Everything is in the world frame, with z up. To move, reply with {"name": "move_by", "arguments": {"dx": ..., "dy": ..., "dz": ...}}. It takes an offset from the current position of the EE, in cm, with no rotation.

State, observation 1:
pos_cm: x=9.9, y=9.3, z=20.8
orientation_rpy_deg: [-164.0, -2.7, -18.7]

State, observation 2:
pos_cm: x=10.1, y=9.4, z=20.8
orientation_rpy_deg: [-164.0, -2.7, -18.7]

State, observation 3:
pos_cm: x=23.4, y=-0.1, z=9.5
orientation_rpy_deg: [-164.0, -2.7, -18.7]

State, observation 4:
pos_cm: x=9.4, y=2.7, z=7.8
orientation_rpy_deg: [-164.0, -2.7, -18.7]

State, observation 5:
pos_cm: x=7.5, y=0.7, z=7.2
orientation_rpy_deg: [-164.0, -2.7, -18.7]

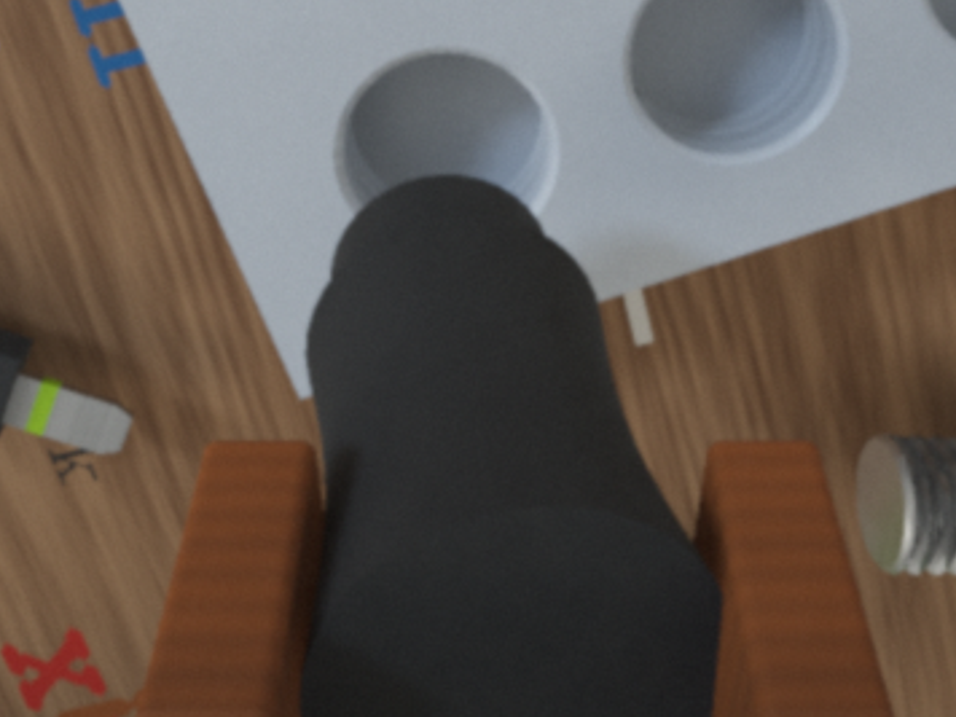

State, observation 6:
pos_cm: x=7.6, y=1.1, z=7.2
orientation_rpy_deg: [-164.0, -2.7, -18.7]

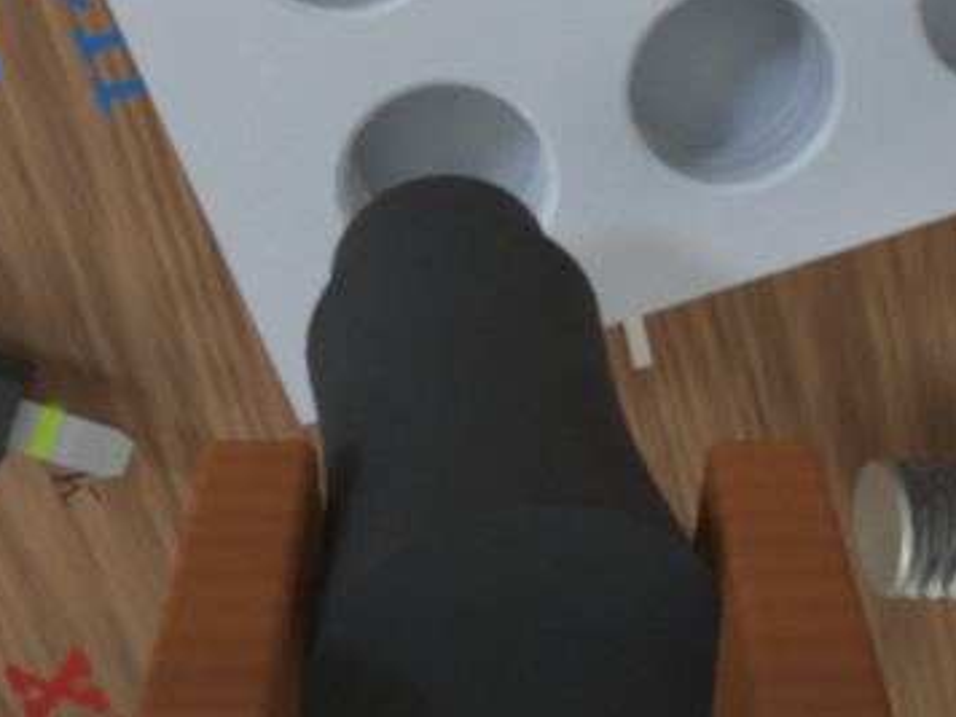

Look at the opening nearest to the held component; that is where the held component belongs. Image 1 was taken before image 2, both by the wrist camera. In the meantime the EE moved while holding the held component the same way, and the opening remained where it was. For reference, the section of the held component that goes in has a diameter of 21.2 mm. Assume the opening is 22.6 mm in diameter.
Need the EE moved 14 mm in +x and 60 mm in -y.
{"name": "move_by", "arguments": {"dx": 1.4, "dy": -6.0, "dz": 0.0}}
